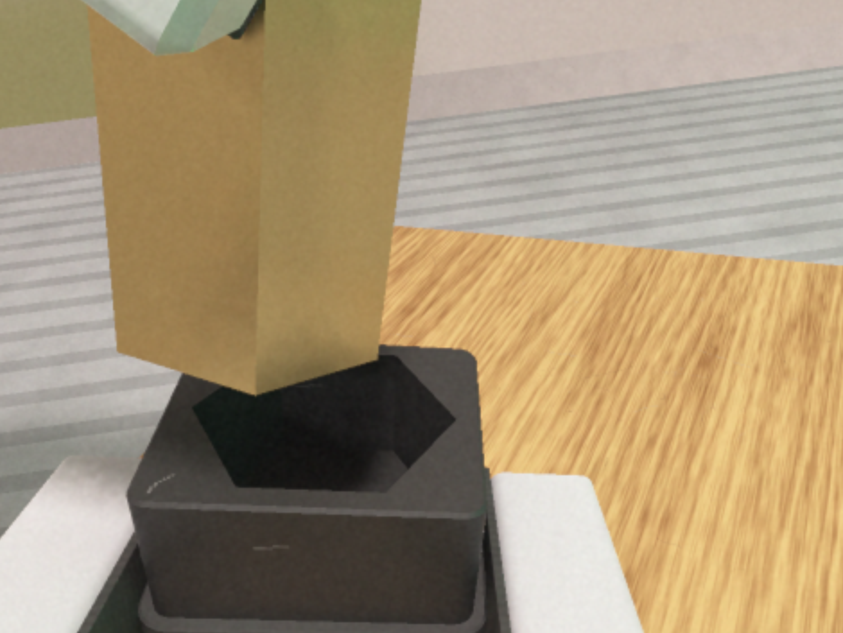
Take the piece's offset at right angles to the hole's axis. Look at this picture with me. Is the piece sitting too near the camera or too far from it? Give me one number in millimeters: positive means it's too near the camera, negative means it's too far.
-3 mm

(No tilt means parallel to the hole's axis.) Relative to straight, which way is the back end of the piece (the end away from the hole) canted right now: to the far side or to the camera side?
Far side

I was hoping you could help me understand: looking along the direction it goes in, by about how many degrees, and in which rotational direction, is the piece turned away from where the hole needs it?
18° clockwise

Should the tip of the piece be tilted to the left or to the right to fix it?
The tip should be tilted to the right.

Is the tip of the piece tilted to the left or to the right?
The tip is tilted to the left.

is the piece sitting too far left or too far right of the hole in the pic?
too far left

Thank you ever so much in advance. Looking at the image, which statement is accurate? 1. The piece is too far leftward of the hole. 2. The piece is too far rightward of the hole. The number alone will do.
1
